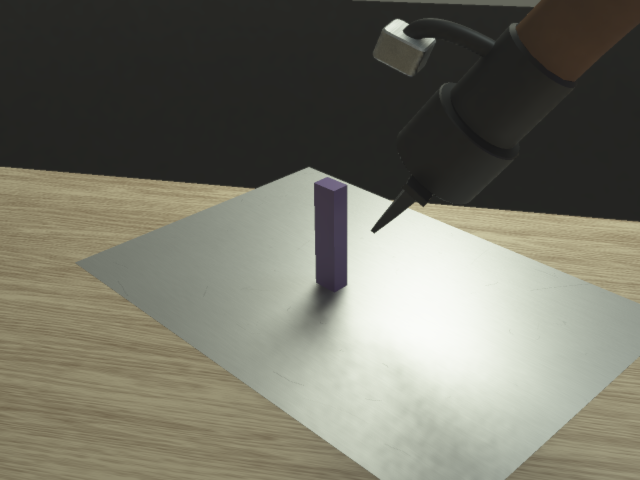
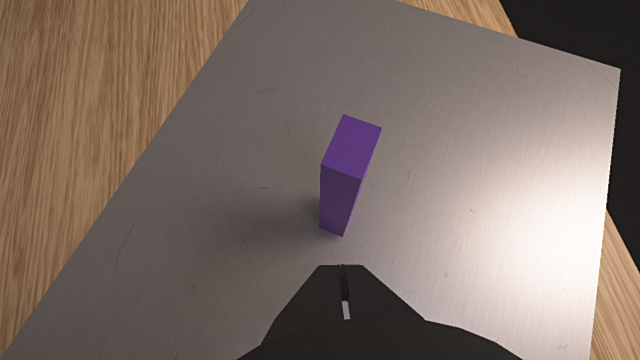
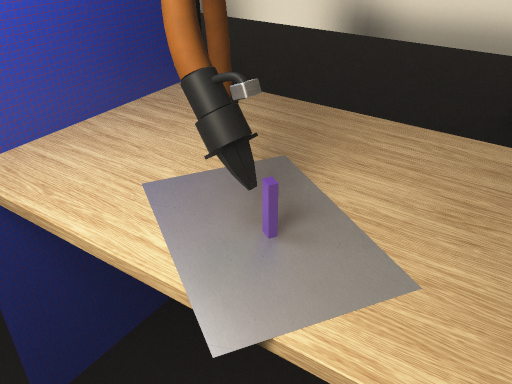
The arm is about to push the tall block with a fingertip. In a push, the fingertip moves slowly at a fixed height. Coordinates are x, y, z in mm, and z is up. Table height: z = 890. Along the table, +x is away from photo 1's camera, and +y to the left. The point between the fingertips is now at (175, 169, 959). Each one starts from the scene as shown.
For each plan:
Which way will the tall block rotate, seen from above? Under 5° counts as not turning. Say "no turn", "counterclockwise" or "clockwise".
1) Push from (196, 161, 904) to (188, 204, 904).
clockwise
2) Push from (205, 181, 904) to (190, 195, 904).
clockwise
